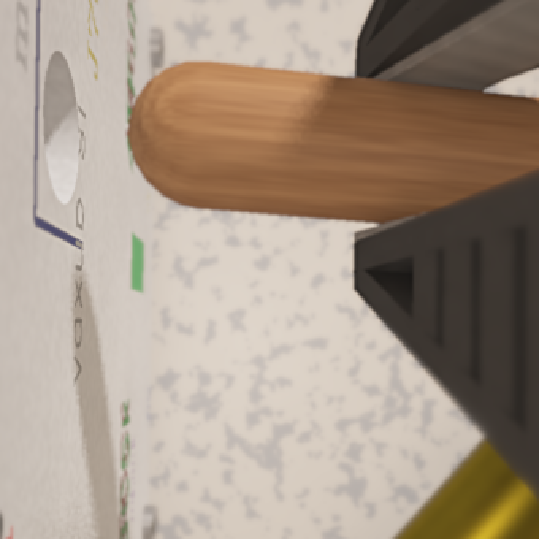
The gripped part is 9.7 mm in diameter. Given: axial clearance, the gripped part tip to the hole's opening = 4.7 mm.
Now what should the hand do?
Tilt the gripped part's back end 3° up in the image, pivoting on its tip. Shift the gripped part 1.8 mm away from the camera. Then guide it straight in.
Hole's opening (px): (62, 129)
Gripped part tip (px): (130, 129)
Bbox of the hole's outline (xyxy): [43, 50, 78, 203]
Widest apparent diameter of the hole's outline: 153 px
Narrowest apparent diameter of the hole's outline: 35 px
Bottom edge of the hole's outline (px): (66, 203)
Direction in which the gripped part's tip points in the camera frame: [-0.99, -0.06, -0.13]
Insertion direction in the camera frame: [-0.99, -0.01, -0.13]
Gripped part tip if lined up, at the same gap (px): (134, 132)
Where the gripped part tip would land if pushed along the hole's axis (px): (56, 126)
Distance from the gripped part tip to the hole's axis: 1.8 mm
